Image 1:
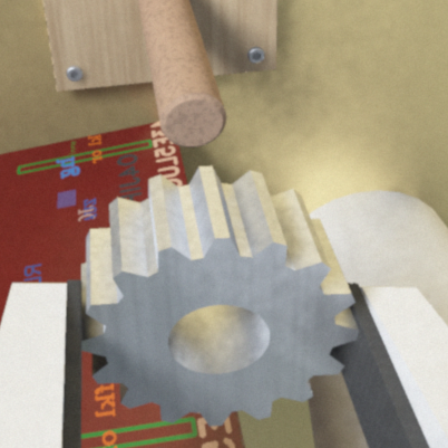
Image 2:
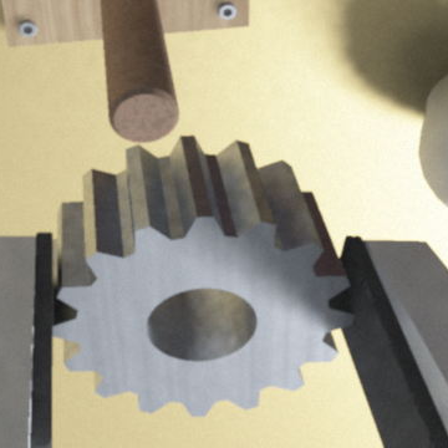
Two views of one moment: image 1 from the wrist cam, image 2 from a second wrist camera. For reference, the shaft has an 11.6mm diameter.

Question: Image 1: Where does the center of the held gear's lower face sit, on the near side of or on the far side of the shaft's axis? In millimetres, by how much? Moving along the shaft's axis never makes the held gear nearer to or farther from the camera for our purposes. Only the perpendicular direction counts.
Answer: far side, 3 mm

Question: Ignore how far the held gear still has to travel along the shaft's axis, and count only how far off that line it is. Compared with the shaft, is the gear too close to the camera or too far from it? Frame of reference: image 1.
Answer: Too far
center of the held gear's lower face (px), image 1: (203, 263)
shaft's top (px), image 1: (194, 123)
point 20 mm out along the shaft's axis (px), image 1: (213, 201)
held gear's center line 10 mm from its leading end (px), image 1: (215, 322)
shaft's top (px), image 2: (144, 118)
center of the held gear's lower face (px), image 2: (185, 238)
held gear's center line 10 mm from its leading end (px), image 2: (197, 305)
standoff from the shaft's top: 29 mm
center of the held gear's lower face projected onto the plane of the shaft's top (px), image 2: (161, 100)
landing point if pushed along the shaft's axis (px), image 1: (177, 140)

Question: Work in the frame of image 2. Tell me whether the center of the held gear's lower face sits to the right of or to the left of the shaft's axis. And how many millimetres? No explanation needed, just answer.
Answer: right, 3 mm

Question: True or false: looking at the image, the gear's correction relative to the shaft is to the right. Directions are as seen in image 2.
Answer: False
